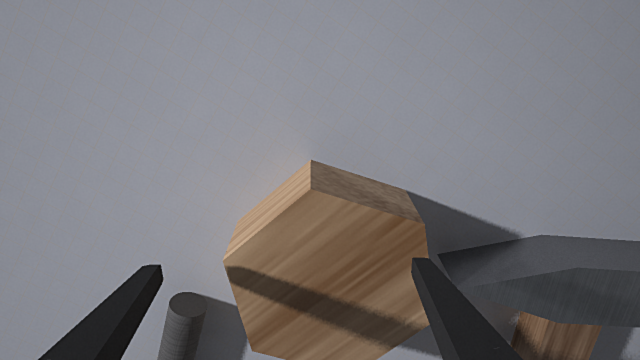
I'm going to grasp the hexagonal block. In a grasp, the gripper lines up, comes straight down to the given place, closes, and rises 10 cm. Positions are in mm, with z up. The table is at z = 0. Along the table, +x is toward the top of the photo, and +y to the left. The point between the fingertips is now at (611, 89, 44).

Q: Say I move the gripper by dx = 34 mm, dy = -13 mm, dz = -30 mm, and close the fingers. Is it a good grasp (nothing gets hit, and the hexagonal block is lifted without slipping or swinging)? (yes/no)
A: no

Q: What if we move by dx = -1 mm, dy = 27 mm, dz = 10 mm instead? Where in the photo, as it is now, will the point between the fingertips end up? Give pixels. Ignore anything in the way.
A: (192, 291)

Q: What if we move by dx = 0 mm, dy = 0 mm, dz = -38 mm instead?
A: (292, 216)
